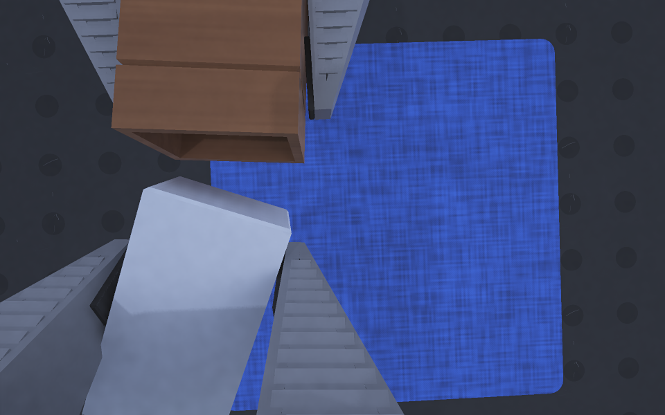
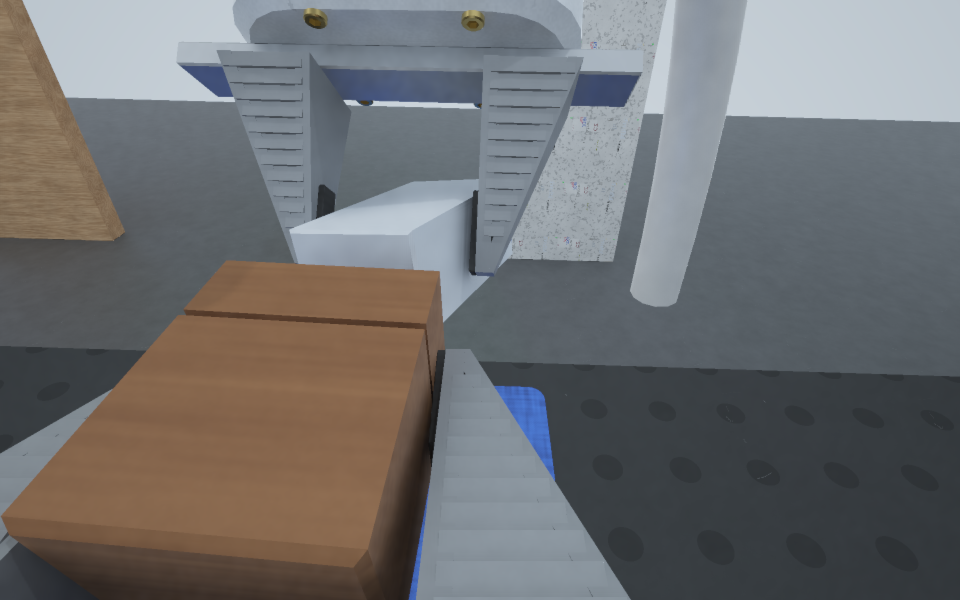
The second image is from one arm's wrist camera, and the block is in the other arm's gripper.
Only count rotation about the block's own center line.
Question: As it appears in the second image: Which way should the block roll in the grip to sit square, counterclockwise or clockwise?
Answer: Clockwise
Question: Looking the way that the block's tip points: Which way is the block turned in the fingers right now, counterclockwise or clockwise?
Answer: Clockwise
